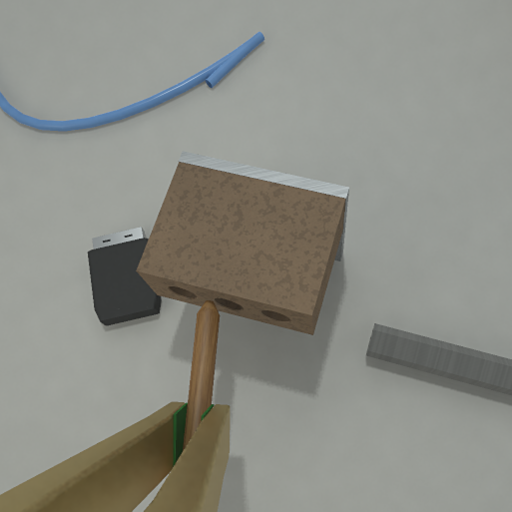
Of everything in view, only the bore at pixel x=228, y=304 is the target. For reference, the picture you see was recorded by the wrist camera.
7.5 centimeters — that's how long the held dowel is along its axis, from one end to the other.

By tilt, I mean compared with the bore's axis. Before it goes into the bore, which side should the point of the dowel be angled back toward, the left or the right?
It should be angled back toward the right.
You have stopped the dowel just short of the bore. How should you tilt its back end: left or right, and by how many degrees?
Left, 13°
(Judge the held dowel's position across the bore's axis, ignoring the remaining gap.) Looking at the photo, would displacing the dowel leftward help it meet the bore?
No
